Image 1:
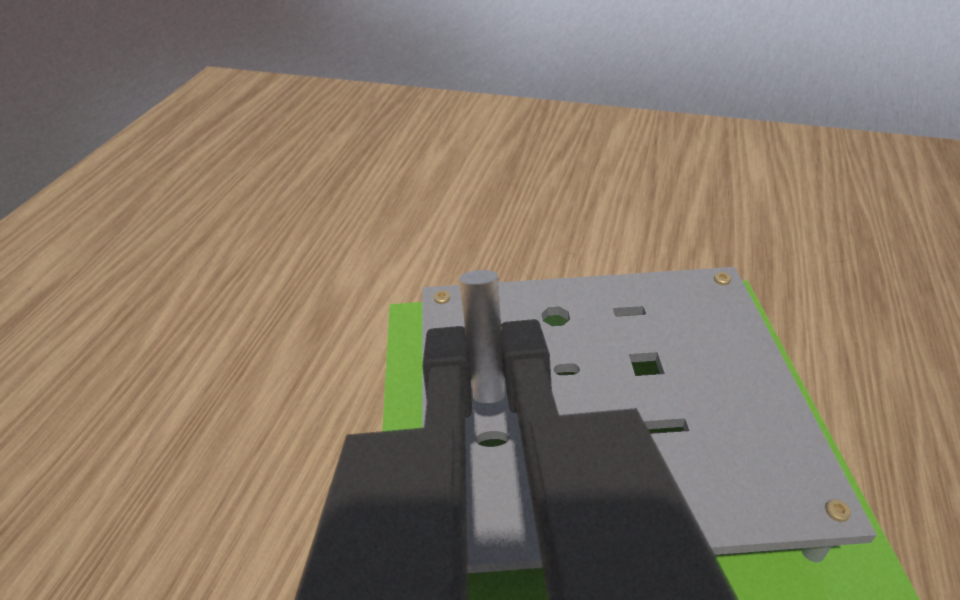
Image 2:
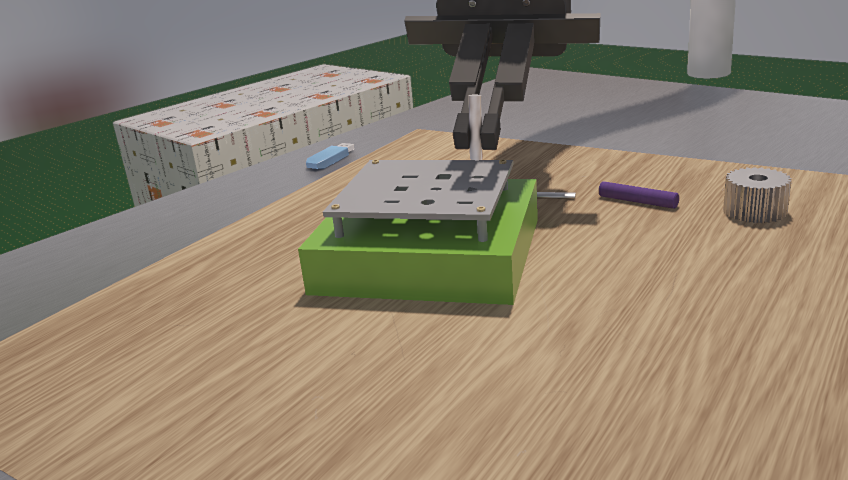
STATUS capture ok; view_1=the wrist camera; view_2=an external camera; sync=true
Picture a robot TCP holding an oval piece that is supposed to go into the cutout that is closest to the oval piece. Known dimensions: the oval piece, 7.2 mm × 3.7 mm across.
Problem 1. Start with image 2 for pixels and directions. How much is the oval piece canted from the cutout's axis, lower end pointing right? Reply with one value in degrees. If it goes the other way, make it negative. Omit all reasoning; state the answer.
-2

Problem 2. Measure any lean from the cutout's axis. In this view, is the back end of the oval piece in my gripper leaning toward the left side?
No

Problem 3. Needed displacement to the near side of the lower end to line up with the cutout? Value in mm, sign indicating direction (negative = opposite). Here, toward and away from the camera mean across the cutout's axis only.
-2.9

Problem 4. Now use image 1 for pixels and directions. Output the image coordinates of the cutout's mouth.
(492, 438)

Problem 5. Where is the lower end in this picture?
(489, 396)

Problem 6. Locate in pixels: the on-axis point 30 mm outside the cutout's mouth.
(488, 349)

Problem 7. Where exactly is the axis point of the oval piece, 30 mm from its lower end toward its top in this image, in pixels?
(480, 301)

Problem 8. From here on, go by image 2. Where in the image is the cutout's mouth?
(477, 177)

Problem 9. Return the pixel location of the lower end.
(476, 159)

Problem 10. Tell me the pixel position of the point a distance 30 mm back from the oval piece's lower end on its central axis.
(475, 106)

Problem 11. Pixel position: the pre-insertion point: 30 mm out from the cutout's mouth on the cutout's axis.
(474, 126)

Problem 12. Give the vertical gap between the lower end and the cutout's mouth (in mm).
11.8 mm

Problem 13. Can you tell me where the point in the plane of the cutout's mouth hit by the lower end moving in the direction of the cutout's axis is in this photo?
(477, 178)

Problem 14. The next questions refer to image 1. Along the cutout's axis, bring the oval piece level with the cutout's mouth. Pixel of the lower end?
(490, 428)
